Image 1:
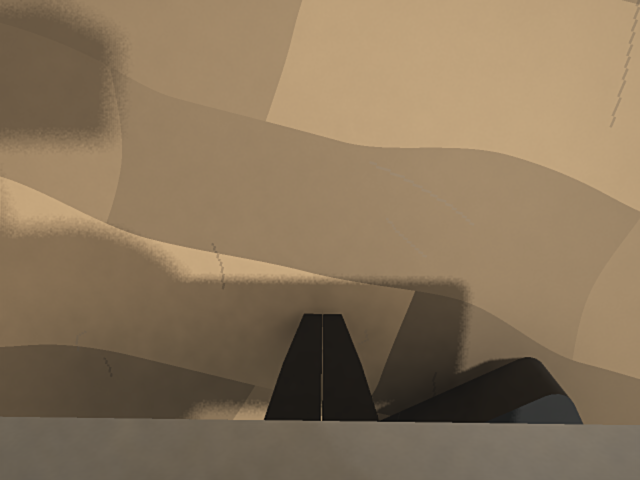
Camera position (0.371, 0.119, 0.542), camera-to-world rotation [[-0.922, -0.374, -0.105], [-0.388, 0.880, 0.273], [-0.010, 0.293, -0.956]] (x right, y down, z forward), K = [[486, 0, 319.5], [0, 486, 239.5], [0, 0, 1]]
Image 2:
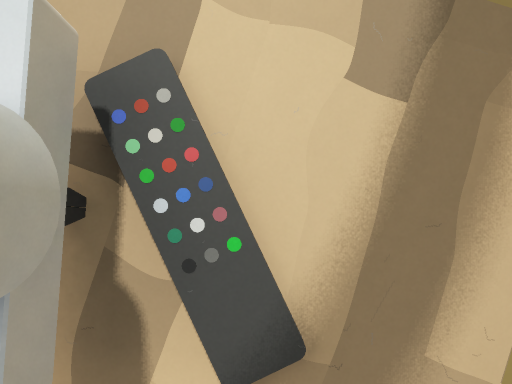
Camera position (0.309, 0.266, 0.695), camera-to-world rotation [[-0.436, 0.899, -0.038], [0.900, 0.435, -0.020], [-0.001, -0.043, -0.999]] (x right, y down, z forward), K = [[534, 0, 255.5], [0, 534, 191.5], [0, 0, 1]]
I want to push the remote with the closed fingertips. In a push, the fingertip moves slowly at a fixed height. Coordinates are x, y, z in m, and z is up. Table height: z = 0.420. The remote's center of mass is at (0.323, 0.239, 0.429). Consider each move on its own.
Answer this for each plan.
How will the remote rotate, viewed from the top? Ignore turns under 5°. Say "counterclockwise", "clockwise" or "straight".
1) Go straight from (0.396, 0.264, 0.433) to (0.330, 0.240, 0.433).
counterclockwise
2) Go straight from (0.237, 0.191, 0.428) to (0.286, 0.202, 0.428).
counterclockwise
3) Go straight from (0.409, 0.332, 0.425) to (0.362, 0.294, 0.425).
straight
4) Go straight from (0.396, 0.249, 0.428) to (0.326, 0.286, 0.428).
counterclockwise
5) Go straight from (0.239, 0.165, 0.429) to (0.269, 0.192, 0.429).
straight
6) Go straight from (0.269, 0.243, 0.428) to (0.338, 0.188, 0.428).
counterclockwise
